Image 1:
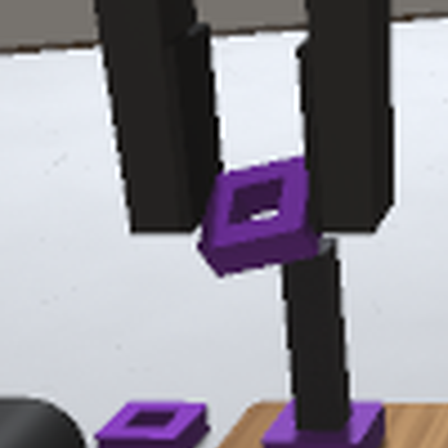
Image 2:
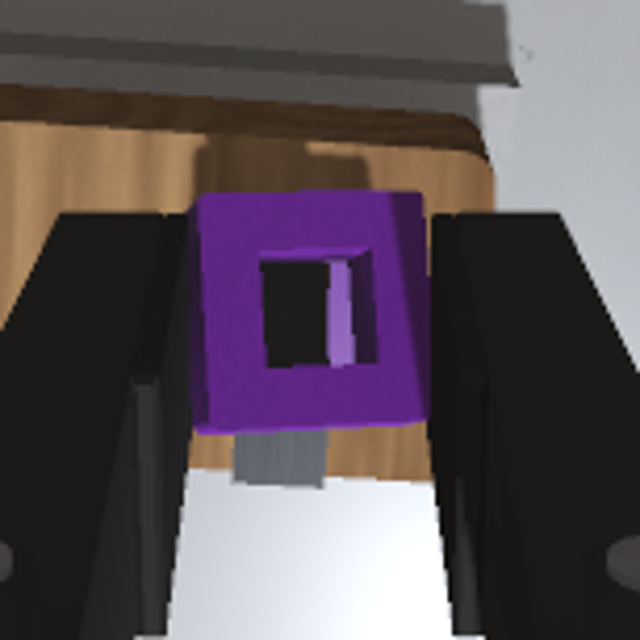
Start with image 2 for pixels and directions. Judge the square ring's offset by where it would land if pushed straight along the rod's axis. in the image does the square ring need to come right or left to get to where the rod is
left
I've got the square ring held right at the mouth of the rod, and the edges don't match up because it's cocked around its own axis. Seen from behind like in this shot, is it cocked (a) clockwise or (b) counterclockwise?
b
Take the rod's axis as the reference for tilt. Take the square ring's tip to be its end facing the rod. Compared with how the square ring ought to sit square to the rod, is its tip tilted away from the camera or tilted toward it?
Away from the camera
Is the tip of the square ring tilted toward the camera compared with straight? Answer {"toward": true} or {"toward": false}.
{"toward": false}
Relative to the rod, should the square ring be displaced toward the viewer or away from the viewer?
Away from the viewer
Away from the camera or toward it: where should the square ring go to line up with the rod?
Away from it
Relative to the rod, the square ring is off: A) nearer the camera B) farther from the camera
A
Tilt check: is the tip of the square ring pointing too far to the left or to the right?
left
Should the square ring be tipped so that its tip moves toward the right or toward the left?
Its tip should move toward the right.
